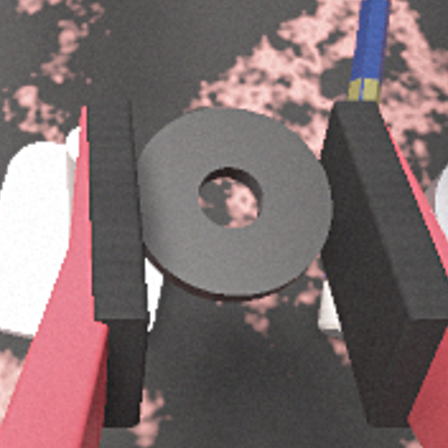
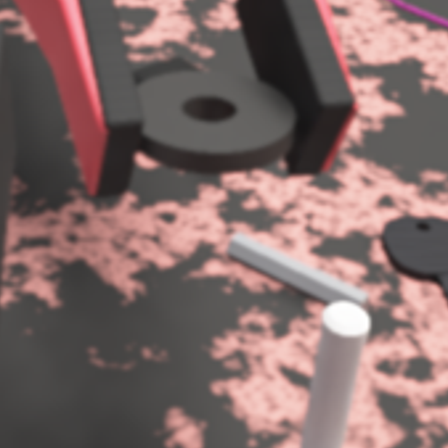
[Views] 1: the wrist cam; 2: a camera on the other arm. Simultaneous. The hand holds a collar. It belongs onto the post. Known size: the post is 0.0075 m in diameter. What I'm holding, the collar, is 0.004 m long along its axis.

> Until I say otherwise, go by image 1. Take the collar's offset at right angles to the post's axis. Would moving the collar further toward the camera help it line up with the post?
No
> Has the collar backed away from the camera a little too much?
No
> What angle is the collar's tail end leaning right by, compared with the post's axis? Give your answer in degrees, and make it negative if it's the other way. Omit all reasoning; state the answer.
1
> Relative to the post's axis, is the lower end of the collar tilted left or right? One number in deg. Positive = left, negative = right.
1
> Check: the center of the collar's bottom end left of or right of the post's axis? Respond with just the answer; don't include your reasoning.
right
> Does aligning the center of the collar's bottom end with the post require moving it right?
no
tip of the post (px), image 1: [87, 142]
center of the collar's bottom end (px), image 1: [225, 207]
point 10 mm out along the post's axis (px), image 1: [88, 115]
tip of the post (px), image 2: [346, 314]
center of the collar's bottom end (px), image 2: [207, 131]
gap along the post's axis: 23.6 mm
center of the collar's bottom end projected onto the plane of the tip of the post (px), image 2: [196, 243]
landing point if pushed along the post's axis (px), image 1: [204, 260]
